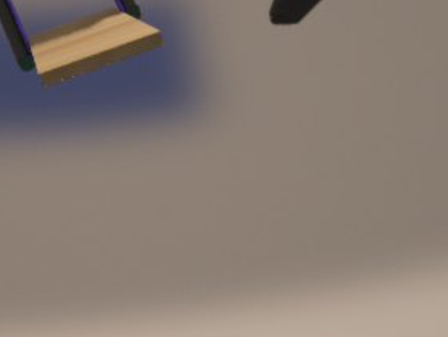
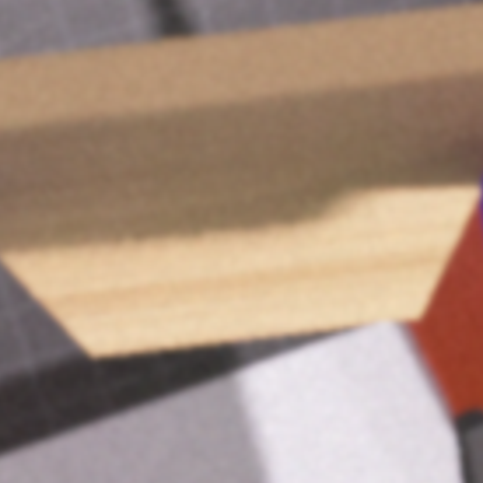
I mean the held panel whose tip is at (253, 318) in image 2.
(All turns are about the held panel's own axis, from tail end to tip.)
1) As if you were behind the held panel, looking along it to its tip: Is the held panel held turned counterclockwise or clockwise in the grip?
Counterclockwise
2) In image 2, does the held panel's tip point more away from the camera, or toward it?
Away
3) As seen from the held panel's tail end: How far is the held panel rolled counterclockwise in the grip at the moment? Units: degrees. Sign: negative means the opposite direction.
6
